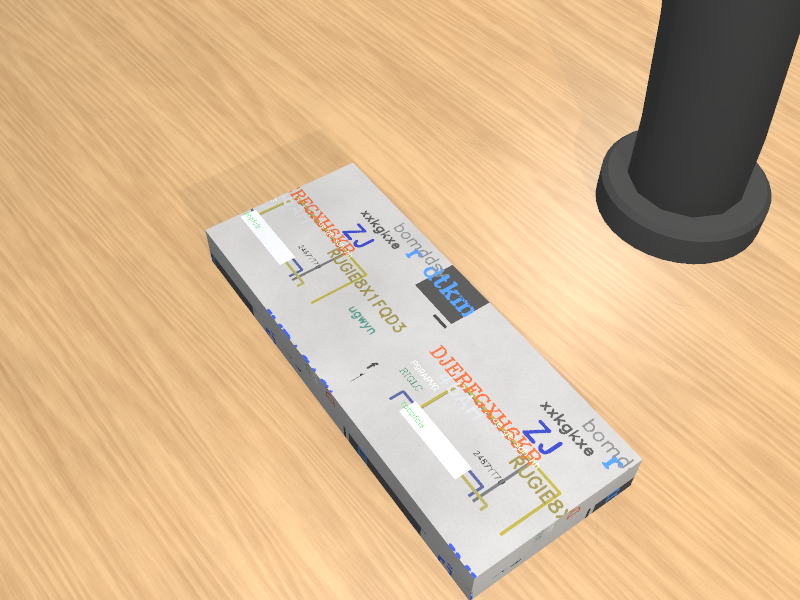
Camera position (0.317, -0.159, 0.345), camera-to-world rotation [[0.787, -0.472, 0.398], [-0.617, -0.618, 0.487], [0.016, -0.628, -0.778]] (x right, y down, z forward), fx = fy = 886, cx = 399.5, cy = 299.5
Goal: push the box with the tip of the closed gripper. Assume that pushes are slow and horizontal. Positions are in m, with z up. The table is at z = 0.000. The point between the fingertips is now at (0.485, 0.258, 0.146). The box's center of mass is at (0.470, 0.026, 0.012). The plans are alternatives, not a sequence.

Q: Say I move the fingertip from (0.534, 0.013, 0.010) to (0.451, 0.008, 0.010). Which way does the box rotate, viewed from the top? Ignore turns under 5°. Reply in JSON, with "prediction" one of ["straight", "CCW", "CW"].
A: {"prediction": "CW"}

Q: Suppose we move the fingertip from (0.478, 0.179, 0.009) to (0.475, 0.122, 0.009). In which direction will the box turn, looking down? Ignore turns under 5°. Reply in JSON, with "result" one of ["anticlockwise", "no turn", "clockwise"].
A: {"result": "no turn"}

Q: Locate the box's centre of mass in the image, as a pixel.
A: (402, 348)
